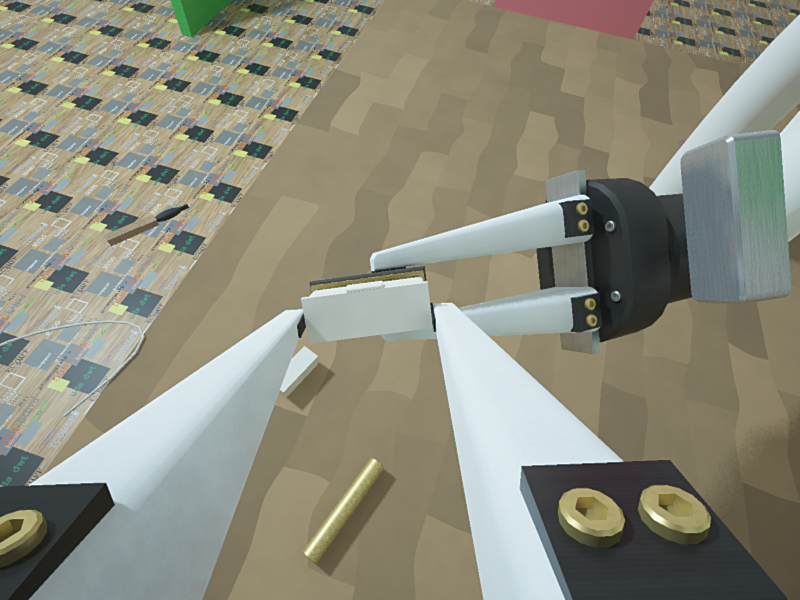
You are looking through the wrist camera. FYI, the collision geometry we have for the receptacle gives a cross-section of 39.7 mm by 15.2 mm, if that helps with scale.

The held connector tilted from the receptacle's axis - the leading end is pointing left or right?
right
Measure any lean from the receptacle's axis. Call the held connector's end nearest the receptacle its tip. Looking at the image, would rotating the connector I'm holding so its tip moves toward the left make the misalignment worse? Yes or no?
No
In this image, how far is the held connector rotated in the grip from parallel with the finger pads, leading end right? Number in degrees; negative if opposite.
0
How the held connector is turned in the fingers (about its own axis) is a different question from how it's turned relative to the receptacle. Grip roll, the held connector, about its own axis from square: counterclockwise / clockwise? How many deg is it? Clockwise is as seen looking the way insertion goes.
5° counterclockwise
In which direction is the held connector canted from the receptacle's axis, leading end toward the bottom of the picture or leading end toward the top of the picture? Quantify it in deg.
7° up
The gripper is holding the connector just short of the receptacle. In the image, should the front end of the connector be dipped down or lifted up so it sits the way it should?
down
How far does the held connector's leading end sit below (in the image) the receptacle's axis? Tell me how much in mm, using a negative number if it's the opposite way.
-0.2
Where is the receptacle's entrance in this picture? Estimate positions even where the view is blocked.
(370, 302)
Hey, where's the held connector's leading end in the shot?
(370, 303)
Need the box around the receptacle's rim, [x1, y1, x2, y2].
[314, 275, 425, 329]
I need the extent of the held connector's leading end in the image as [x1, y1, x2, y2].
[312, 276, 427, 330]
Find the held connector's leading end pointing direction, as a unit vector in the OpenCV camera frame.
[0.00, -0.23, 0.97]
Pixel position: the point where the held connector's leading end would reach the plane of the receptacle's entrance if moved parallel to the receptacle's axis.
(371, 301)
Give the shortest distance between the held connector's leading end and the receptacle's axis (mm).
0.3
